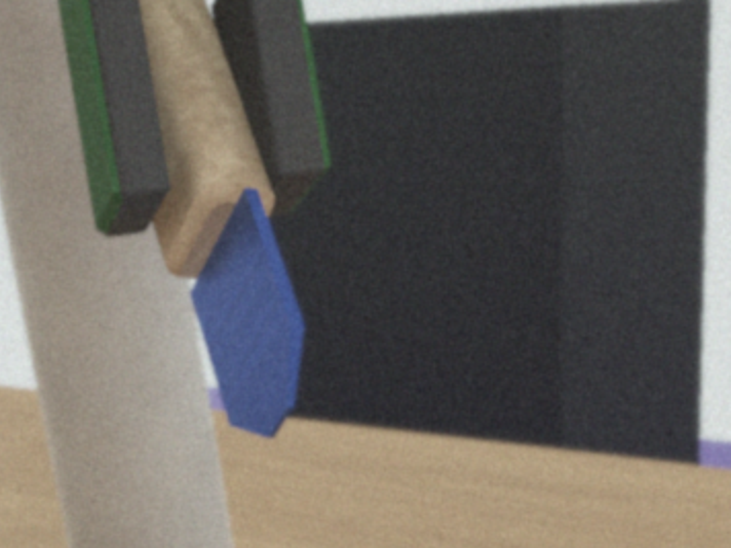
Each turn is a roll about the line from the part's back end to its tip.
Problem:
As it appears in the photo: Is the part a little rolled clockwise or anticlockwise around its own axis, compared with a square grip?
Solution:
clockwise
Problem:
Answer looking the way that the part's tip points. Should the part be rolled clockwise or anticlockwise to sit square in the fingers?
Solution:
clockwise
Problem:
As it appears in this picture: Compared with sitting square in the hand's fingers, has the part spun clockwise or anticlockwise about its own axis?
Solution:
clockwise
